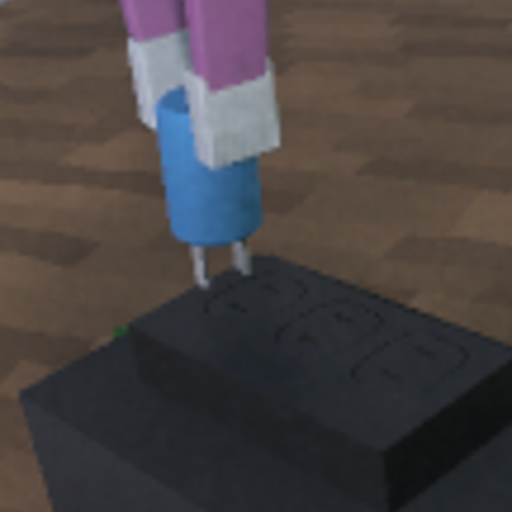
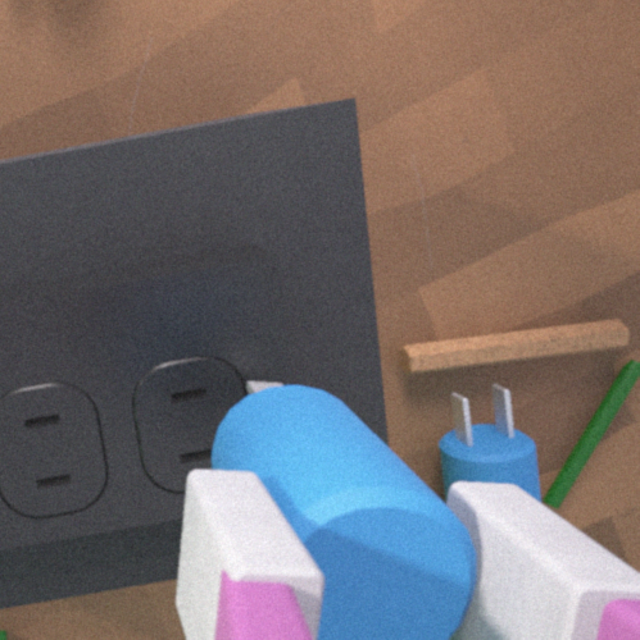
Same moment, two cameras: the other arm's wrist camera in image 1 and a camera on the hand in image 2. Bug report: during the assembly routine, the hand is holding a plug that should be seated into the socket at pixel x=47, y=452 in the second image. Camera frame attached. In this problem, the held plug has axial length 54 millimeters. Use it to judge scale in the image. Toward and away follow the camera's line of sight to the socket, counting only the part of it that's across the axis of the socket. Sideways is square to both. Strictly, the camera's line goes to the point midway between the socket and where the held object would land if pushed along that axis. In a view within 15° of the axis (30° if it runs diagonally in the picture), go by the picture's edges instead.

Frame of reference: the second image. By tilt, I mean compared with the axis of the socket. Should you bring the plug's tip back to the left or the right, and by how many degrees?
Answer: The left, 4°
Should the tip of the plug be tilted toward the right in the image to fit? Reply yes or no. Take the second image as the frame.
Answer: no
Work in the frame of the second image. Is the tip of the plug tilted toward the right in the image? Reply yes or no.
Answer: yes
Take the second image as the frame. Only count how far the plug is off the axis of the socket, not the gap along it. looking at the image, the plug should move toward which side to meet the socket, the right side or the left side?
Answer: the left side
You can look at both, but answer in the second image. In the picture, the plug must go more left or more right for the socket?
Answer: More left
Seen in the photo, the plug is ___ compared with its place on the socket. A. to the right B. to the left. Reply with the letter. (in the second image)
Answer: A
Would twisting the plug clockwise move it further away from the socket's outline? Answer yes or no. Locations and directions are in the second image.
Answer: Yes
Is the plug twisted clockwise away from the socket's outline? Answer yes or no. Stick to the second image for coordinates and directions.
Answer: Yes
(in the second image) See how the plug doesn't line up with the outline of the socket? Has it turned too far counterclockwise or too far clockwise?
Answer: clockwise
